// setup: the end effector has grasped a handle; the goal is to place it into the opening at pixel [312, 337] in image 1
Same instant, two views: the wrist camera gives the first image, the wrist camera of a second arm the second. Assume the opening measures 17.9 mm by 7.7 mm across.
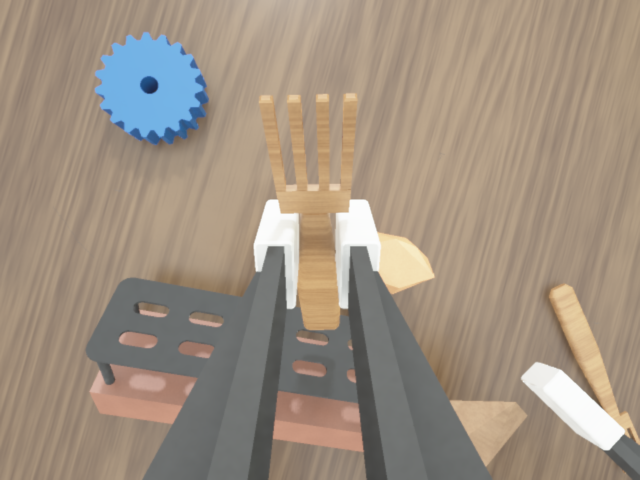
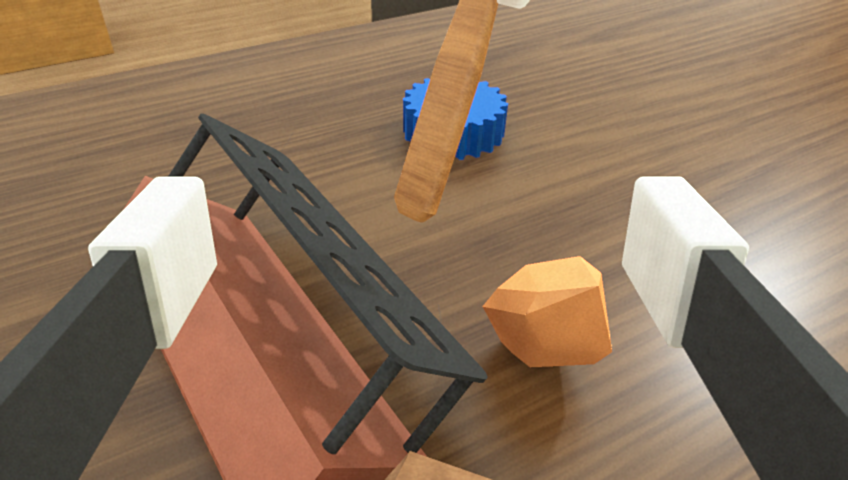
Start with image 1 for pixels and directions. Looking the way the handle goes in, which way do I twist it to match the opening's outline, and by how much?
Clockwise, 6°
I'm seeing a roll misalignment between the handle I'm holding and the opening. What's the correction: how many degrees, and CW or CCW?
6° CW
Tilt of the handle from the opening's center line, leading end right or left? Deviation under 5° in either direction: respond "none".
right
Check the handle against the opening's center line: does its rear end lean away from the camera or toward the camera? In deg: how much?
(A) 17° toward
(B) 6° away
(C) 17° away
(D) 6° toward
A
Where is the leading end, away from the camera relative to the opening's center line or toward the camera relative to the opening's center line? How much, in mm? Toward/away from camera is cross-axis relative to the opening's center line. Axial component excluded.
toward, 7.3 mm
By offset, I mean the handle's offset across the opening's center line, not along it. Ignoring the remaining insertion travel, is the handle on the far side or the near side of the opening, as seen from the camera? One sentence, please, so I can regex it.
It is on the near side.
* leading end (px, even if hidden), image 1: (321, 325)
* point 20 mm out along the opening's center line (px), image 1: (320, 317)
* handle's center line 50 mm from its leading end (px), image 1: (319, 283)
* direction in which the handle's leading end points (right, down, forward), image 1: [0.02, 0.50, 0.87]
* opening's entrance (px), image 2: (381, 280)
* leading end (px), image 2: (411, 217)
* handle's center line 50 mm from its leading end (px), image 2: (459, 63)
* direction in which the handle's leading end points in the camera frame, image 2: [-0.30, 0.93, 0.22]
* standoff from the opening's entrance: 24.5 mm
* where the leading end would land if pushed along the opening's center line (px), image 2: (367, 276)
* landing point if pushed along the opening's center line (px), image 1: (311, 350)
